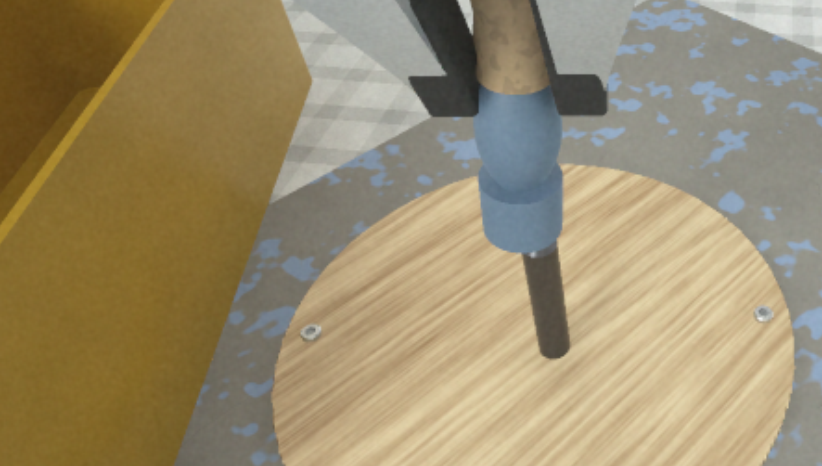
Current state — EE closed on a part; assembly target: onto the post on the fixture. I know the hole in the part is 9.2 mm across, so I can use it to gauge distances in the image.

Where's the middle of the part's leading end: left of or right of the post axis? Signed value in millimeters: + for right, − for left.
-2.7
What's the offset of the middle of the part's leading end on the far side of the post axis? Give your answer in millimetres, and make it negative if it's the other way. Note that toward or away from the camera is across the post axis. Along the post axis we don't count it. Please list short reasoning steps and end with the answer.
Leading end at [523, 225], post at [538, 239]
Gap along the axis ≈ 12.4 mm
Pushed straight on, it lands at [530, 265]
Its miss has a component of 24.6 px closer to the camera
Scale that way ≈ 3.18 px/mm
Offset = 24.6 / 3.18 = 7.7 mm
Answer: -7.7
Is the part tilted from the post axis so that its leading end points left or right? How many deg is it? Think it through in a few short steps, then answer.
Leading end at [523, 225]
30 mm back along its center line: [517, 105]
If it were straight, that would be at [502, 105]
The difference has a component of 14.6 px right
At about 5.67 px/mm, that's 14.6 / 5.67 = 2.6 mm
Its back end leans asin(2.6 / 30) = 5° that way, so its leading end points left
Answer: 5 deg left
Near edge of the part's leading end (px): [527, 253]
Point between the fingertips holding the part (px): [519, 86]
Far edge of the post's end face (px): [536, 231]
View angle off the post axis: 45 deg
